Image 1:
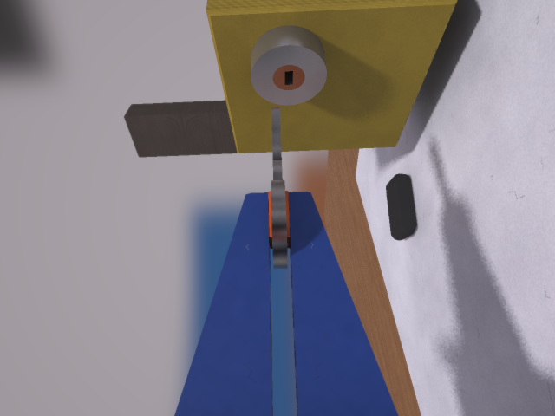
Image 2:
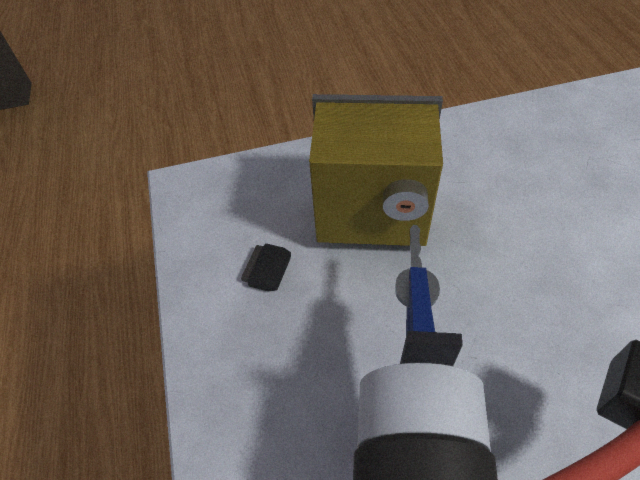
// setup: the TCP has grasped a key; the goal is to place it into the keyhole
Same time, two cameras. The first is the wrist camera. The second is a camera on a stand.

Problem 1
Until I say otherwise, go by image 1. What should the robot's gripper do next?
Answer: Shift the key 5.2 mm to the right and 4.8 mm further from the camera. Then guide it straight in.
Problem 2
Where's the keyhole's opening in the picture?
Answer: [288, 78]
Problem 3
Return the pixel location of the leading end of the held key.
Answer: [275, 108]
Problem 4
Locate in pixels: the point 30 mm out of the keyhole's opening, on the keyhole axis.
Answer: [292, 141]
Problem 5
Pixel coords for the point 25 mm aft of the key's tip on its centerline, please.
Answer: [277, 169]
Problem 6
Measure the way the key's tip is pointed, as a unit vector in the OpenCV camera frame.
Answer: [-0.03, -0.88, 0.47]
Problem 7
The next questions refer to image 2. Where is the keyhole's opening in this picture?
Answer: [405, 206]
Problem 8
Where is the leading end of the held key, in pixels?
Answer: [414, 226]
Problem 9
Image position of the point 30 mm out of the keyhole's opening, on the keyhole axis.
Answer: [406, 245]
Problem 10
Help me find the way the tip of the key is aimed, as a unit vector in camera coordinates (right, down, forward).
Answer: [0.07, -0.81, 0.59]
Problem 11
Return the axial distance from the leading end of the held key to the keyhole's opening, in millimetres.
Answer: 19.5
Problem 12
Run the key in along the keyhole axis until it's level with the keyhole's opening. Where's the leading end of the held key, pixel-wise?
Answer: [413, 201]
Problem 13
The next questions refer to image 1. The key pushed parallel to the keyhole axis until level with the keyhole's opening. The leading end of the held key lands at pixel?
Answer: [274, 68]
